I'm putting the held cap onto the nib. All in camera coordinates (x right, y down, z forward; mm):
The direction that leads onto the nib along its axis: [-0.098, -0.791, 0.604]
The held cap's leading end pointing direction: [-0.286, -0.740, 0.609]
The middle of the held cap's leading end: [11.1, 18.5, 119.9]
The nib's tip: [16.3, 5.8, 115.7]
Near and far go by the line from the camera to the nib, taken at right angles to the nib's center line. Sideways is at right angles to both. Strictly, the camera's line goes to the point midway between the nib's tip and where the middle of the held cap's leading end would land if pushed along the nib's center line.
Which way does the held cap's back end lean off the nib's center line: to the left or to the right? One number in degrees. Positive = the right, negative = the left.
11
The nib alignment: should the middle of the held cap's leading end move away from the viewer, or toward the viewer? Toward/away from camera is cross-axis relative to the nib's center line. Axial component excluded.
Toward
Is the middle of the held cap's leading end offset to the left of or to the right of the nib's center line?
Left
